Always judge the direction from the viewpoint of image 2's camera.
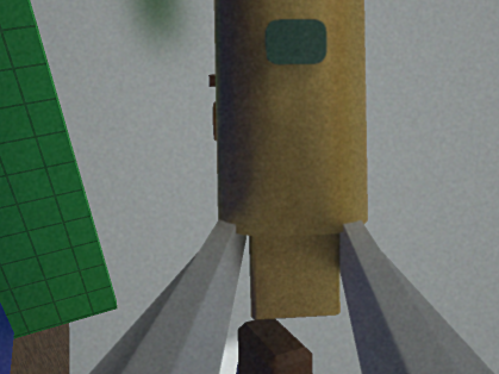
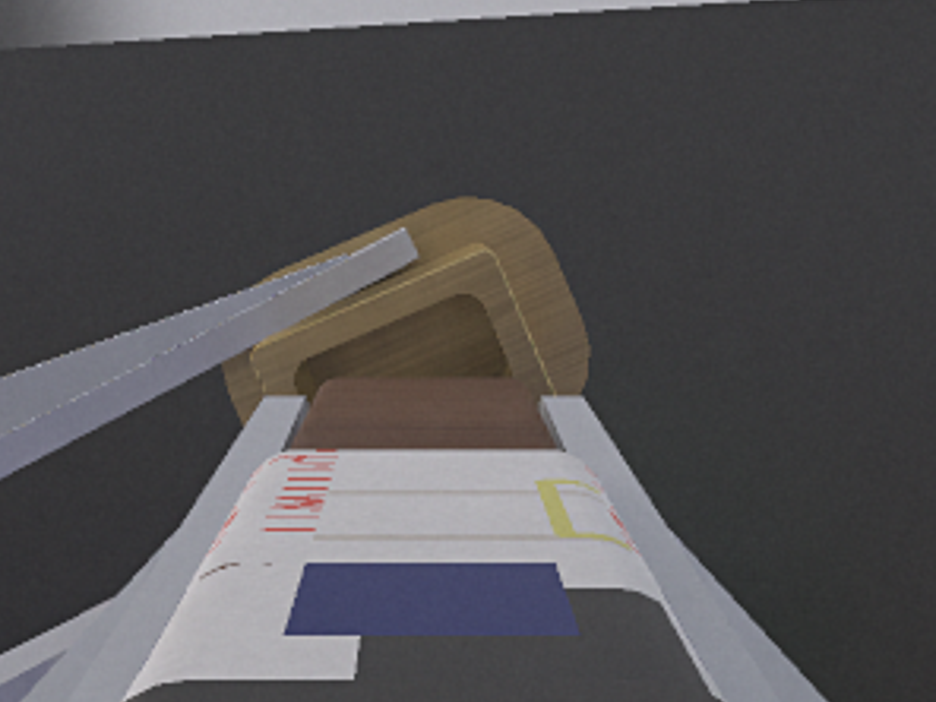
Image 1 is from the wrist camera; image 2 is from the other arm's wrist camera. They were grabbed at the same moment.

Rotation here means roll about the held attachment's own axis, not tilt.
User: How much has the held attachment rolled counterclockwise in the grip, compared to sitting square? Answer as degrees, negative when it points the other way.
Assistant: -4
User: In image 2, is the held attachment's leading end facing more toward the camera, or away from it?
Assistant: Toward
